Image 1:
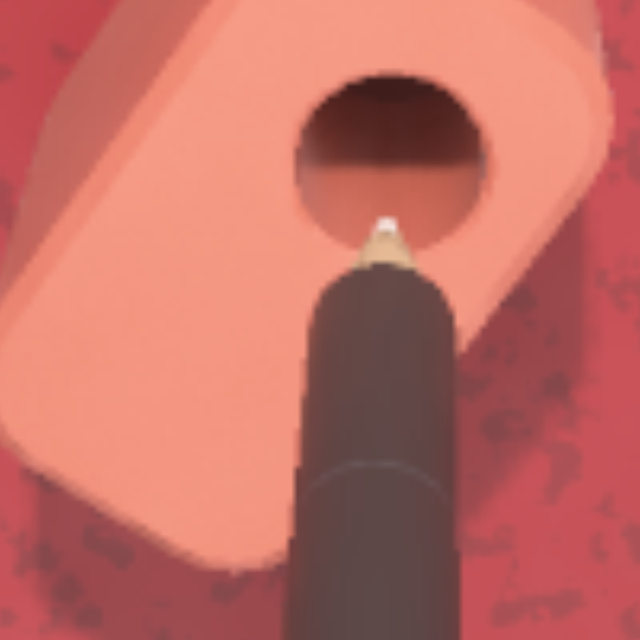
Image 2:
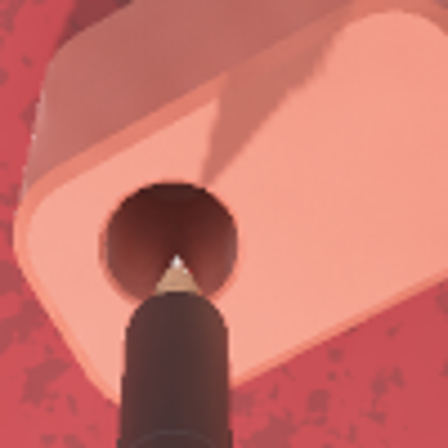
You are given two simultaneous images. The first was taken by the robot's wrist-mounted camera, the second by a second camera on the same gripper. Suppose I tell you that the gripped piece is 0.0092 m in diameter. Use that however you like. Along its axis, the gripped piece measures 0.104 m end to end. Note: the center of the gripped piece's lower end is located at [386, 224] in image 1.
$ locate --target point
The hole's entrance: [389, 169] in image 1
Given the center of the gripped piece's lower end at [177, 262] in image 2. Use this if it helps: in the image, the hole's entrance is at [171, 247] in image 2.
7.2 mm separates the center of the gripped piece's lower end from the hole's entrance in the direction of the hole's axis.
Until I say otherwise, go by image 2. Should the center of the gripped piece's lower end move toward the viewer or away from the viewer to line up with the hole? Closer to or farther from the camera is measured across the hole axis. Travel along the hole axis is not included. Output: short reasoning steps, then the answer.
Image 2: leading end at [177, 262], hole at [171, 247]
Image 1: leading end at [386, 224], hole at [389, 169]
Let g be the gap along the axis, d the offset away from image 2's camera, and s the offset to the right in image 2
s ≈ 0.7 mm
In image 2 it looks 1.4 mm out along the axis: 0.34 g + 0.94 d = 1.4
In image 1 it looks 3.7 mm out along the axis: 0.34 g - 0.85 d + 0.4 s = 3.7
Solving: g = 7.2 mm, d = -1.1 mm
Final answer: Away
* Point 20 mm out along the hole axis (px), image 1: [387, 277]
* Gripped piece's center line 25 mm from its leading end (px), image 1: [380, 370]
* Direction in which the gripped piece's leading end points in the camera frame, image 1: [0.10, -0.45, 0.89]
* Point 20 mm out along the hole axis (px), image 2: [168, 323]
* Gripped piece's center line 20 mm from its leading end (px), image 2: [176, 343]
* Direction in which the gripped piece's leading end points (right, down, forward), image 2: [0.09, -0.46, 0.88]
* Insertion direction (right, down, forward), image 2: [0.09, -0.45, 0.89]
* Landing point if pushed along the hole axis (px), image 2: [178, 237]
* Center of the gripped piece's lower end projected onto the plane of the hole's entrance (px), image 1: [387, 186]
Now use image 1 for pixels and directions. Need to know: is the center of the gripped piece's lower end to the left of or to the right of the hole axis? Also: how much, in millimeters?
0.1 mm left
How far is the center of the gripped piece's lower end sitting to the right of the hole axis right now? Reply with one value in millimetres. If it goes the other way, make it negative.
-0.1
